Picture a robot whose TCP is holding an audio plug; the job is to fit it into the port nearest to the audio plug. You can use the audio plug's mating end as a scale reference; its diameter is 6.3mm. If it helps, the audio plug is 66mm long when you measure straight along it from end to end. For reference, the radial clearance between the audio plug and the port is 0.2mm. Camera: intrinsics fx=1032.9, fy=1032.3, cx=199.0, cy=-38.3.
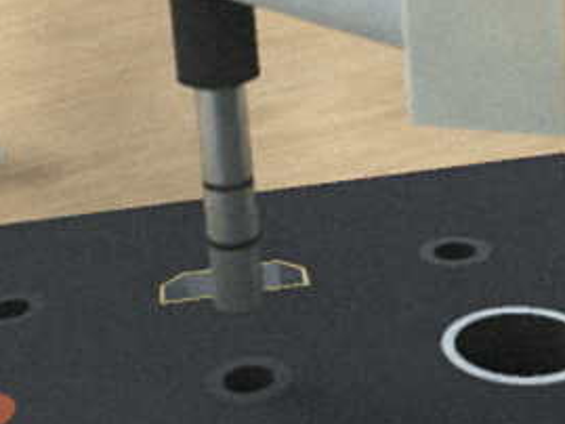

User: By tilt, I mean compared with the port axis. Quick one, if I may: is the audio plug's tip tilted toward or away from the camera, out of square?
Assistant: Away

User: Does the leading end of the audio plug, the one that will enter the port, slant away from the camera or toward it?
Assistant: away

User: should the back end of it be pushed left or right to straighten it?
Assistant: left

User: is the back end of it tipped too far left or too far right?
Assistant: right

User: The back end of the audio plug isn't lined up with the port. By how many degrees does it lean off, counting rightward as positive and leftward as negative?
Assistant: +2°
